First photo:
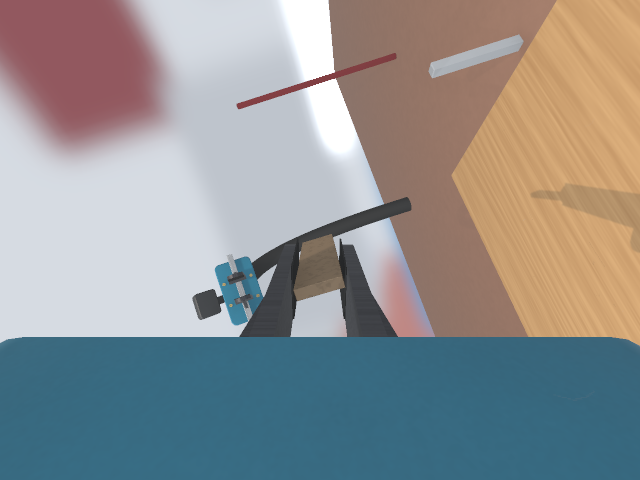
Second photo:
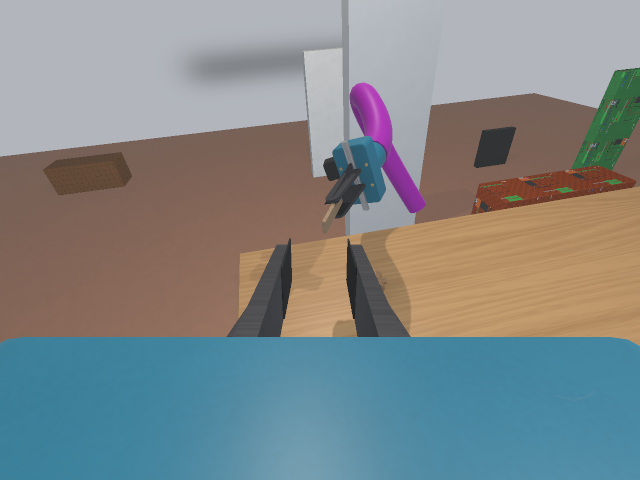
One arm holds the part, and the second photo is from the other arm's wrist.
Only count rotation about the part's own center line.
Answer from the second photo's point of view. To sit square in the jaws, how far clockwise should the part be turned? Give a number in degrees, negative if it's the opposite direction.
-17
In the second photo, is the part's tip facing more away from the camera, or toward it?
Toward
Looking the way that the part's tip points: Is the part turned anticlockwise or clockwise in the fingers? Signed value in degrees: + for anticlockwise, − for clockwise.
17
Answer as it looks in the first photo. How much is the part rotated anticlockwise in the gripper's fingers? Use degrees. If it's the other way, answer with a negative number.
17
